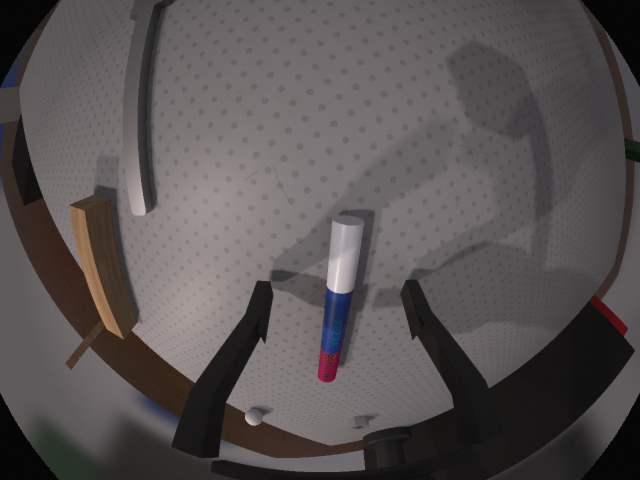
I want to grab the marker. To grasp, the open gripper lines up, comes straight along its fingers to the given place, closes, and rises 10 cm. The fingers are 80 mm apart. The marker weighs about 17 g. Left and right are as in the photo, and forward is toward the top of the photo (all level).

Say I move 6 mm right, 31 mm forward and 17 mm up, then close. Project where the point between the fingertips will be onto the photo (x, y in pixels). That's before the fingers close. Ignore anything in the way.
(356, 256)

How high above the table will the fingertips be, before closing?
25 mm

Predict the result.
The fingers miss it, and close on air.
